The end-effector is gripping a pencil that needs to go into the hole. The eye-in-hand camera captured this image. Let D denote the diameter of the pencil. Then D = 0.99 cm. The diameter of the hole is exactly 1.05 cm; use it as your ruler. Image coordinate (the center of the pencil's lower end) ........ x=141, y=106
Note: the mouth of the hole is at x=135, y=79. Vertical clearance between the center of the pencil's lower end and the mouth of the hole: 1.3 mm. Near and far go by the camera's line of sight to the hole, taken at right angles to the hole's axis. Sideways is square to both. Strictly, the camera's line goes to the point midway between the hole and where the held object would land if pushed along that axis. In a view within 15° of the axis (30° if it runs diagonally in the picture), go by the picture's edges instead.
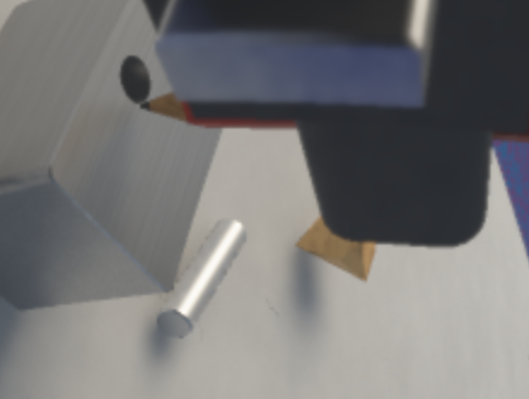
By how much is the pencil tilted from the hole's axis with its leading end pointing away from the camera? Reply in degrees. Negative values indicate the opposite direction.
23

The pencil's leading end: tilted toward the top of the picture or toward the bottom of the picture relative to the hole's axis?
up

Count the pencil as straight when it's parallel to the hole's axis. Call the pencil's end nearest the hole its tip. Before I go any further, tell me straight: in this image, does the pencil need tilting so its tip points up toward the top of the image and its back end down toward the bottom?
No

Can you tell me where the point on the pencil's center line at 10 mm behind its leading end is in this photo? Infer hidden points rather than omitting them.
x=168, y=105

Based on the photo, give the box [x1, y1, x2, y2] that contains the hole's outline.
[120, 55, 150, 103]

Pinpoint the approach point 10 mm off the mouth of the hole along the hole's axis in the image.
x=174, y=68

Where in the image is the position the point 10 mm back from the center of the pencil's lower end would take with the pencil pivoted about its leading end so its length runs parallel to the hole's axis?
x=180, y=96

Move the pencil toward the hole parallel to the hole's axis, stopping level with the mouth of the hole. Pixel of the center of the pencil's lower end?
x=136, y=107
